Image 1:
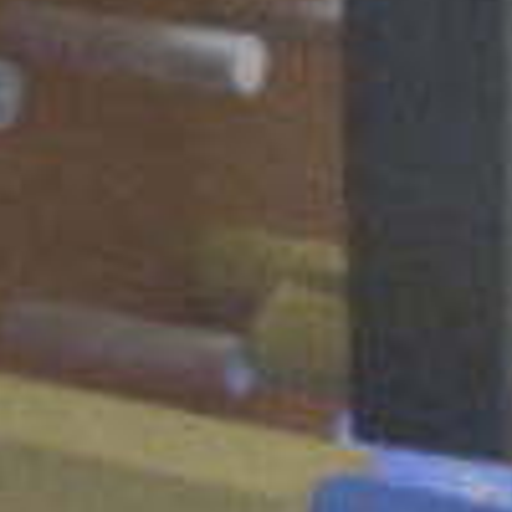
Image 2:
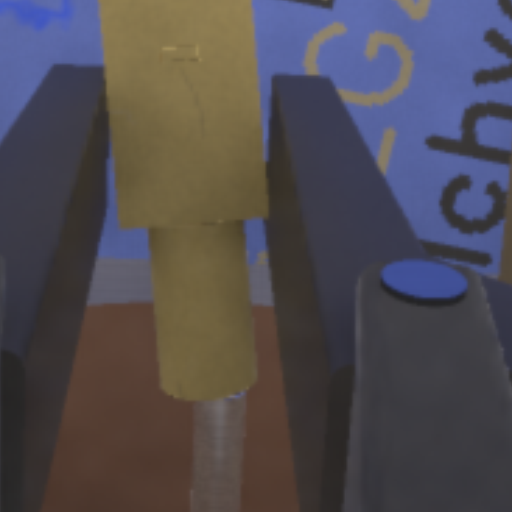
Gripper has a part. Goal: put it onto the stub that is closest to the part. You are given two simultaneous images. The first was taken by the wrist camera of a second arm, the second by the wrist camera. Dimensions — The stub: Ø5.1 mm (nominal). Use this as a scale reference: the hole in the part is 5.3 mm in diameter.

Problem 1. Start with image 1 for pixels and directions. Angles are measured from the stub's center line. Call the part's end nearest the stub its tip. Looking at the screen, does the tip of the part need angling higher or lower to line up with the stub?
Lower
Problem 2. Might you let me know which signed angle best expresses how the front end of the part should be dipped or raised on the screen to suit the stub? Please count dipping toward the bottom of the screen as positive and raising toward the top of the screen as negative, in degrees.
+5.4°
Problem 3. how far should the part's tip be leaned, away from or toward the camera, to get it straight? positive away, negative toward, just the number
+9.5°
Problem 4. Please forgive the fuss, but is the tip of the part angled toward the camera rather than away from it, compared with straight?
Yes
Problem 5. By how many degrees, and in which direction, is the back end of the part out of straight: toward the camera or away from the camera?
9.5°, away from the camera
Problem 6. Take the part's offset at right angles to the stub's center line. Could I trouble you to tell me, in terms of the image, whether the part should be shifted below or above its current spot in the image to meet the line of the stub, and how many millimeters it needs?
Below, 4 mm
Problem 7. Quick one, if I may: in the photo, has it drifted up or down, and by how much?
Up, 4 mm
